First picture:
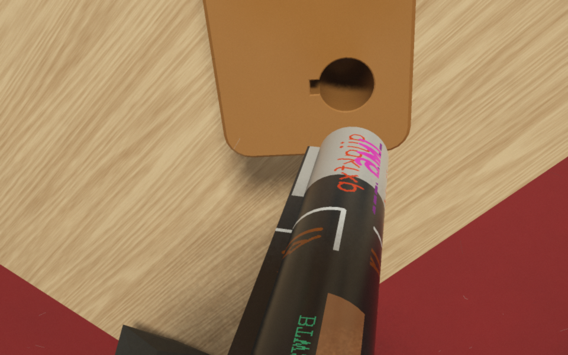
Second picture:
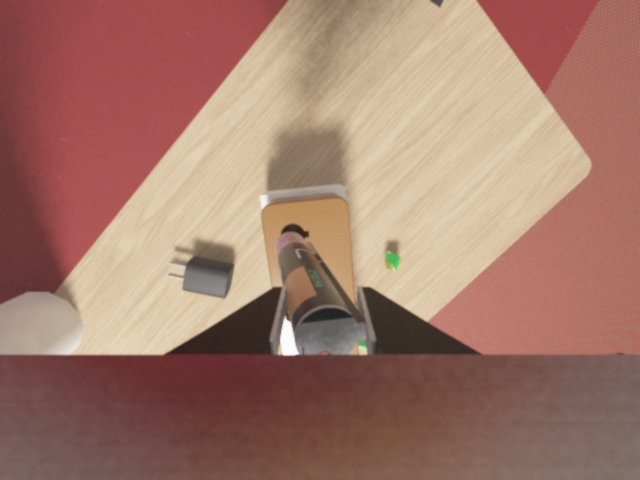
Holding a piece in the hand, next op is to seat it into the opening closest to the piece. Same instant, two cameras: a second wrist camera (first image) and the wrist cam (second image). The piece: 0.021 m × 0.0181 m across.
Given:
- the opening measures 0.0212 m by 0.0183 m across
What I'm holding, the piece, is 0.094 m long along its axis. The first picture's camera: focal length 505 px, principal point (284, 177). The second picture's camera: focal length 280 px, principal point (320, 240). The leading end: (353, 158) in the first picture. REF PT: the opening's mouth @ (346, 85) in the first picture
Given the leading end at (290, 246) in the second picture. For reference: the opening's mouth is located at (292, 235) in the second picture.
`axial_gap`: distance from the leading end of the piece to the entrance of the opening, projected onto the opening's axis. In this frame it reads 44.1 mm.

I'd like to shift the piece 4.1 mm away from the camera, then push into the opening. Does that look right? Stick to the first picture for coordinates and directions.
No. That move goes the wrong way. Tilt the piece's rear end 8° right, pivoting on its leading end. Turn it 5° counterclockwise, as seen from its rear end. Move the piece 4.1 mm toward the camera. Then slide it straight in.
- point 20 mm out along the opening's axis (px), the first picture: (348, 108)
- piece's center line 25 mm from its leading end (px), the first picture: (342, 212)
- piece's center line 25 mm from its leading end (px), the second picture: (295, 259)
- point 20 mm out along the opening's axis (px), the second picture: (292, 242)
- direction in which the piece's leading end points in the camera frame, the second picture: [-0.21, -0.24, 0.95]
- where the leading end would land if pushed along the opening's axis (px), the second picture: (292, 230)
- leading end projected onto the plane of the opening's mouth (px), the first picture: (346, 97)

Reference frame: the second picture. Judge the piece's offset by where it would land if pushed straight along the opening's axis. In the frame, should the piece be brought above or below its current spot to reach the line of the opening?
Below
